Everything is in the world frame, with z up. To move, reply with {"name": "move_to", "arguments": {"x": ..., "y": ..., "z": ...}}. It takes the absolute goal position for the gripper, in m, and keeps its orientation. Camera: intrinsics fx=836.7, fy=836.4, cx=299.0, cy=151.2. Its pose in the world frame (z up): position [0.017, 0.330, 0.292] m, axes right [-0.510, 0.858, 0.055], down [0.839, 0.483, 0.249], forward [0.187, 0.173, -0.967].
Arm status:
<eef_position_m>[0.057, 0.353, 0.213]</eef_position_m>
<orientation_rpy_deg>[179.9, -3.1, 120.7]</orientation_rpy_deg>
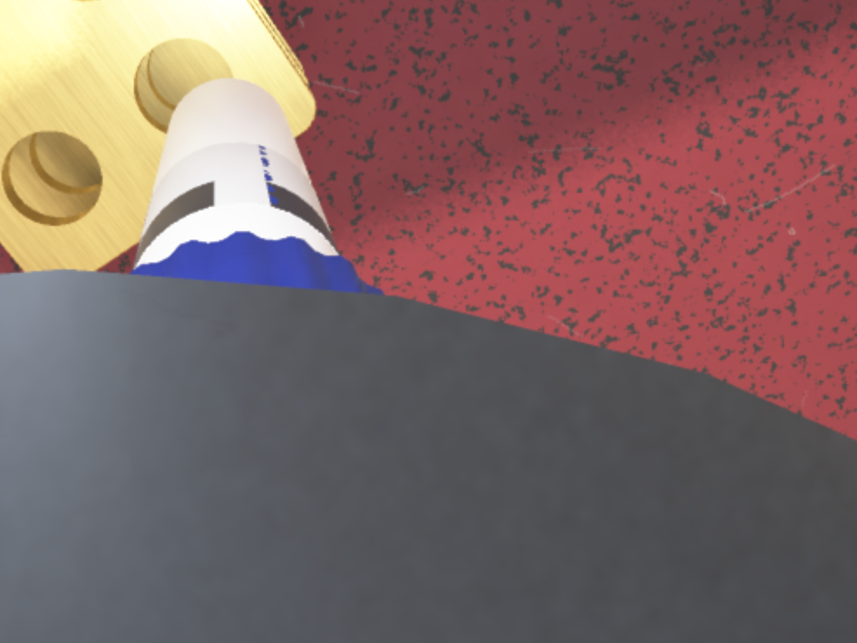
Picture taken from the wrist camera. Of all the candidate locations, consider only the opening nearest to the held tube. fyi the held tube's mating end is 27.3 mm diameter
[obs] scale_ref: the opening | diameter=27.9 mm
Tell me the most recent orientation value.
[179.9, -3.1, 120.7]

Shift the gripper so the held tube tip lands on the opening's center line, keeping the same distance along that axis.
{"name": "move_to", "arguments": {"x": 0.061, "y": 0.340, "z": 0.213}}
